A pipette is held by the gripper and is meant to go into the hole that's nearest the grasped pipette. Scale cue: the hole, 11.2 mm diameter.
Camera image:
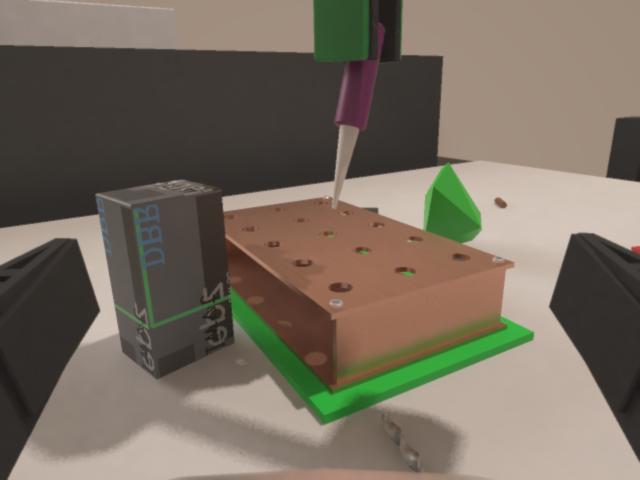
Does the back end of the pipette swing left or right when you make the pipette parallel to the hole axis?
left

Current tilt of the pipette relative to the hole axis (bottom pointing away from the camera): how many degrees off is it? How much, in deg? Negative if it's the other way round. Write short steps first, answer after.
If it were straight, the pipette would be seen about 76° from end-on
It's seen about 91° from end-on
Its back end leans 91 - 76 = 15° away from the camera, so its bottom points toward the camera
Answer: -15

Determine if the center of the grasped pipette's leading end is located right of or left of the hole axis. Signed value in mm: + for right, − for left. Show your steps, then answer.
Bottom at (333, 208), hole at (340, 287)
Gap along the axis ≈ 35.9 mm
Pushed straight in, it lands at (334, 286)
Its miss has a component of 5.7 px left
Scale that way ≈ 2.23 px/mm
Offset = 5.7 / 2.23 = 2.6 mm
Answer: -2.6

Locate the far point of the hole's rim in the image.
(340, 282)

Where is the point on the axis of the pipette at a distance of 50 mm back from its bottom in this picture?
(356, 91)

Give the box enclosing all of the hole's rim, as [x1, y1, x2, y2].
[328, 282, 352, 292]

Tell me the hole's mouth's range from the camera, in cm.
21.0 cm

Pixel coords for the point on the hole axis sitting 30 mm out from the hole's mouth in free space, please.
(339, 222)

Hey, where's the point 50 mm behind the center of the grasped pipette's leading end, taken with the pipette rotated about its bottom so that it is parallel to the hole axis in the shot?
(332, 85)
